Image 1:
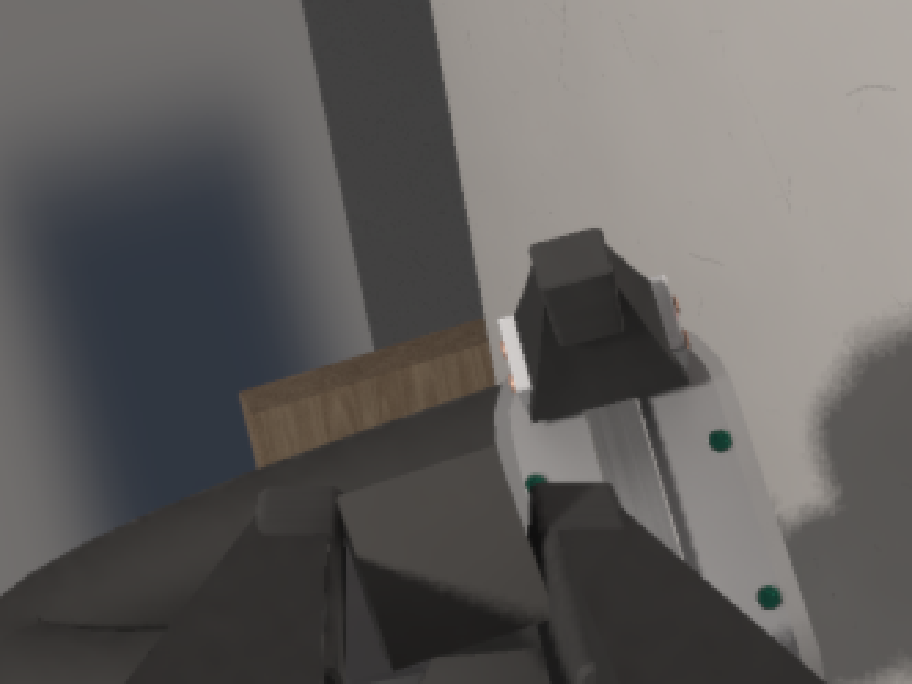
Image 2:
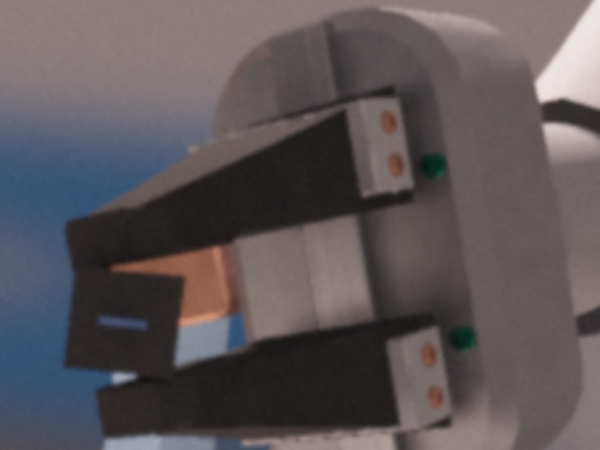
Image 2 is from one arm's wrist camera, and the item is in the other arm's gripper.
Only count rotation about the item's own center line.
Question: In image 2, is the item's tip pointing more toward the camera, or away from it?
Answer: Toward

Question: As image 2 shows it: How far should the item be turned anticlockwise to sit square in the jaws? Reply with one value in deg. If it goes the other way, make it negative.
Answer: 17

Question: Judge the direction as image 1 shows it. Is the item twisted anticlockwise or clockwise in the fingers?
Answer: Anticlockwise

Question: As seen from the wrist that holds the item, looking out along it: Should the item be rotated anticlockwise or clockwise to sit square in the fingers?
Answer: Clockwise

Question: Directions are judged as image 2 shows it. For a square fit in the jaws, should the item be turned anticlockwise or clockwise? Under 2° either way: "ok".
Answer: Anticlockwise
